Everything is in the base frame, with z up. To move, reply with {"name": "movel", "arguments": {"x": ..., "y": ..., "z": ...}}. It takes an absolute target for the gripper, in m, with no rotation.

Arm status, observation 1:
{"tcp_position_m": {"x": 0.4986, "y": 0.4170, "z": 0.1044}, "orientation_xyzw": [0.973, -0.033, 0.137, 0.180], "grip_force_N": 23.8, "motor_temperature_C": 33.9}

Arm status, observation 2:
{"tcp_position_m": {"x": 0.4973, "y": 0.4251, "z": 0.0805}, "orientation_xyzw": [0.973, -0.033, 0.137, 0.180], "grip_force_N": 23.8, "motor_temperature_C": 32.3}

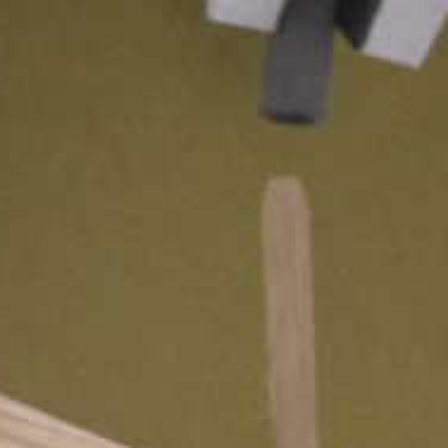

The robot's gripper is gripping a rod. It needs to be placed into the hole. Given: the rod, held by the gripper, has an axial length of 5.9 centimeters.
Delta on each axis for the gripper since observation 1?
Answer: {"x": -0.0013, "y": 0.0081, "z": -0.0239}
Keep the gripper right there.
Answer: {"name": "movel", "arguments": {"x": 0.4973, "y": 0.4251, "z": 0.0805}}
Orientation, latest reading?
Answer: [0.973, -0.033, 0.137, 0.180]
